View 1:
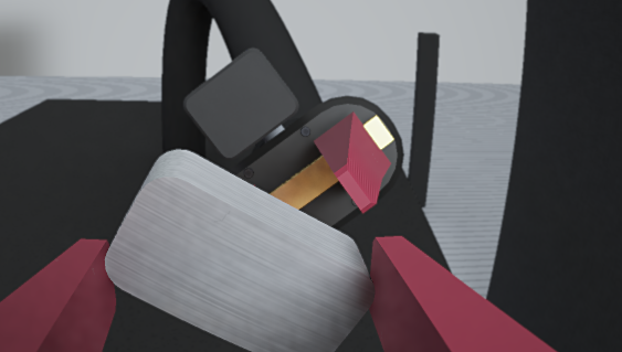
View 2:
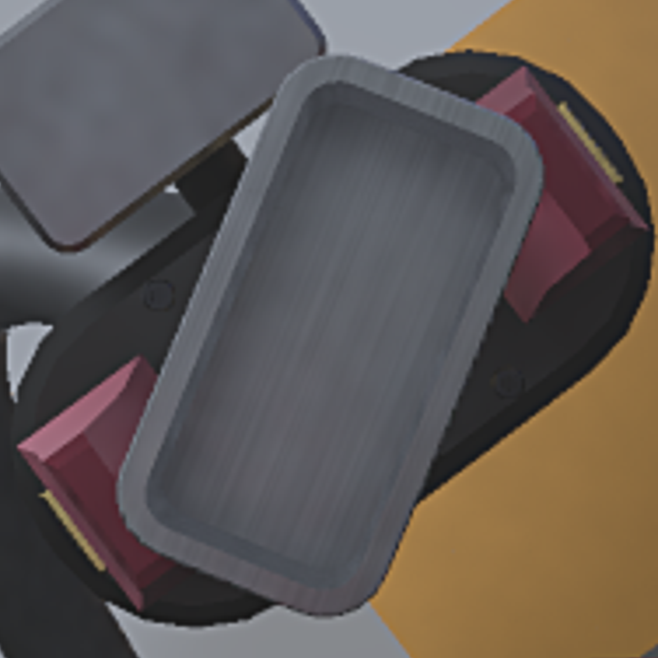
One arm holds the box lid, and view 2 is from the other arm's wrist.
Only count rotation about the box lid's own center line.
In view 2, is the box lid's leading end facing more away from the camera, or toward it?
toward

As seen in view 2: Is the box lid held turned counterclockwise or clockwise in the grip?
counterclockwise

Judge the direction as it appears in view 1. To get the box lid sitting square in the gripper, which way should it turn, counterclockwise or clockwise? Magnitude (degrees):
counterclockwise, 31°

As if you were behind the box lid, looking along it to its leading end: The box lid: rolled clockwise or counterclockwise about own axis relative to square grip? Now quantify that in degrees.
clockwise, 31°
